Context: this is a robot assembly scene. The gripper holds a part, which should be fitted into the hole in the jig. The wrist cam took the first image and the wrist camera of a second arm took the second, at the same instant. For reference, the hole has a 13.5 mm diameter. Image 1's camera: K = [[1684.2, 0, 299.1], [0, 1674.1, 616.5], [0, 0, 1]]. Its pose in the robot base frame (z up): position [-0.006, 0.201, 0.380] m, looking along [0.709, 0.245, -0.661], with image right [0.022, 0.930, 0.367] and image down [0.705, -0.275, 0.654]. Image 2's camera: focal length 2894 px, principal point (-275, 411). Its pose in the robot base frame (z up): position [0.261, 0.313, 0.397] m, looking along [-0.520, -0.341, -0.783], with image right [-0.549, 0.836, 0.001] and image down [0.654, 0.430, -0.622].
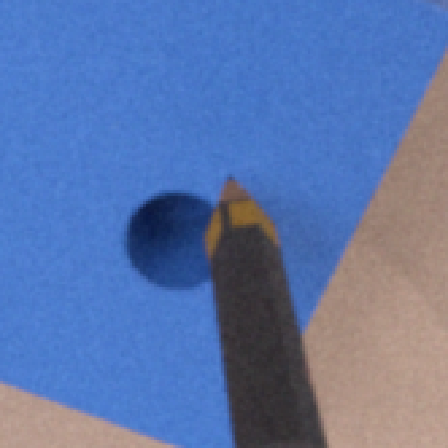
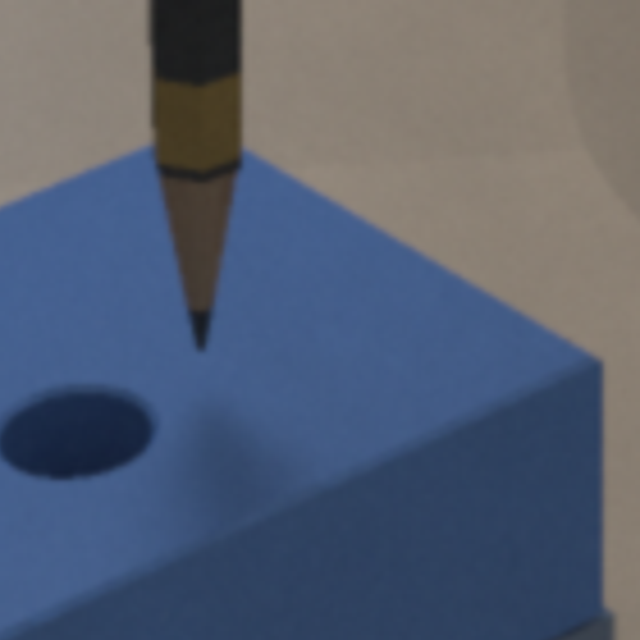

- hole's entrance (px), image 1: (177, 244)
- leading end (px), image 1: (230, 178)
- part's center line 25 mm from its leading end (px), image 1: (243, 248)
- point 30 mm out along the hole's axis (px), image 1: (174, 347)
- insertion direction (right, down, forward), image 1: [-0.05, -0.58, 0.81]
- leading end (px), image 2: (201, 348)
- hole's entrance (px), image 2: (74, 430)
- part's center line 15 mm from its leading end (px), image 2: (198, 197)
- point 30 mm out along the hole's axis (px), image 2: (36, 127)
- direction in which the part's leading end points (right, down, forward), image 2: [0.10, 0.84, 0.53]
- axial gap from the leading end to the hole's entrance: 4.1 mm
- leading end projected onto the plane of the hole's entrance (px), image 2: (204, 387)
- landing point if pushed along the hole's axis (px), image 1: (229, 166)
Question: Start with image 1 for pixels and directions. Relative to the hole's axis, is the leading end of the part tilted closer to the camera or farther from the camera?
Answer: farther
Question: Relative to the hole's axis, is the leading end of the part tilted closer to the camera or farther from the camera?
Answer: farther
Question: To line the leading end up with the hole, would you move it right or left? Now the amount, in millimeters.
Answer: 6.7 mm left
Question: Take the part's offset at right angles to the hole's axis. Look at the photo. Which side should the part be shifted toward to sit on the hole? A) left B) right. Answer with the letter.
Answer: A
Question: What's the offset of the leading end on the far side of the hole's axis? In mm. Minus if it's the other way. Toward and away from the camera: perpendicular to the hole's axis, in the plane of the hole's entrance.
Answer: -10.5
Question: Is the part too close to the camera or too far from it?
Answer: Too close
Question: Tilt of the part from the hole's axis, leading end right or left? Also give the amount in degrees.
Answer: 2° left
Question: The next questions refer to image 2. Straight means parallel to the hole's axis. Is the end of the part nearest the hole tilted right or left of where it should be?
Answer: left
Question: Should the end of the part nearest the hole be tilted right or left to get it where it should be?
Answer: right
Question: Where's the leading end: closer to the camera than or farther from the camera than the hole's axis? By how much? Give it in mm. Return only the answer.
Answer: 4.5 mm farther
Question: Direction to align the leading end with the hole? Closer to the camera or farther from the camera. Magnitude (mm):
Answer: 4.5 mm closer
